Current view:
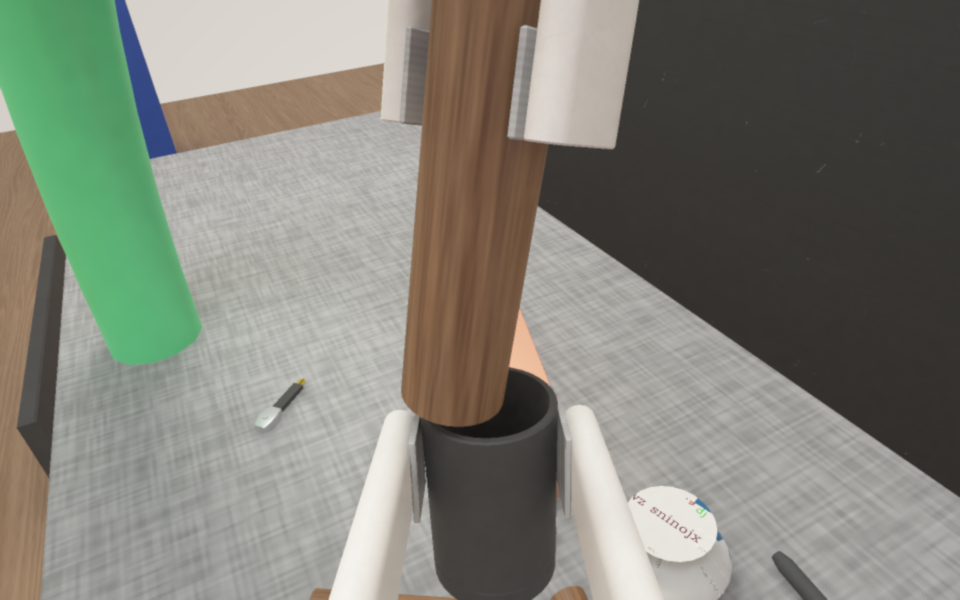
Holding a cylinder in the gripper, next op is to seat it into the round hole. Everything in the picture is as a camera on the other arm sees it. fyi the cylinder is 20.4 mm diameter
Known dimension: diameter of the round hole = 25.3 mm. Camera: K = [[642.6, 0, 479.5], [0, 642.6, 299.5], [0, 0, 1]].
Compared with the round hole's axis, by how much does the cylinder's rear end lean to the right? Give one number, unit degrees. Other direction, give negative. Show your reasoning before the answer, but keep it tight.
Tip at (452, 392)
50 mm back along its center line: (484, 144)
If it were straight, that would be at (434, 137)
The difference has a component of 48.8 px to the right
At about 6.13 px/mm, that's 48.8 / 6.13 = 8.0 mm
Its rear end leans asin(8.0 / 50) = 9° that way, so its tip points to the left
=> 9

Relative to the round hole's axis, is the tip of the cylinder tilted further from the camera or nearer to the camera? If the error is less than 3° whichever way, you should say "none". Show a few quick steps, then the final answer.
If it were straight, the cylinder would be seen about 57° from end-on
It's seen about 53° from end-on
Its rear end leans 57 - 53 = 4° nearer to the camera, so its tip points further from the camera
=> further

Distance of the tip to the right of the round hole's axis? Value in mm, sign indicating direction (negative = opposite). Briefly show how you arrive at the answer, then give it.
Tip at (452, 392), round hole at (488, 400)
Gap along the axis ≈ 4.6 mm
Pushed straight in, it lands at (453, 411)
Its miss has a component of 35.2 px to the left
Scale that way ≈ 4.91 px/mm
Offset = 35.2 / 4.91 = 7.2 mm
=> -7.2

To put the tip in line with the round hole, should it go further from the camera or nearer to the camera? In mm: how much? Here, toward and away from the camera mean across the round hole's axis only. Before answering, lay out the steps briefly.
Tip at (452, 392), round hole at (488, 400)
Gap along the axis ≈ 4.6 mm
Pushed straight in, it lands at (453, 411)
Its miss has a component of 9.2 px nearer to the camera
Scale that way ≈ 2.82 px/mm
Offset = 9.2 / 2.82 = 3.3 mm
=> 3.3 mm further

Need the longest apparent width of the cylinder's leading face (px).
103

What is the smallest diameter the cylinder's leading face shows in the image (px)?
62

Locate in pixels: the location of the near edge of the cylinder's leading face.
(452, 426)

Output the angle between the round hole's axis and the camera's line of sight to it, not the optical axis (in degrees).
56

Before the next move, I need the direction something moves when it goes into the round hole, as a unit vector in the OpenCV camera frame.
[0.04, 0.90, 0.43]

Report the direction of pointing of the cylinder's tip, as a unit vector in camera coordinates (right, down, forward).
[-0.12, 0.87, 0.48]
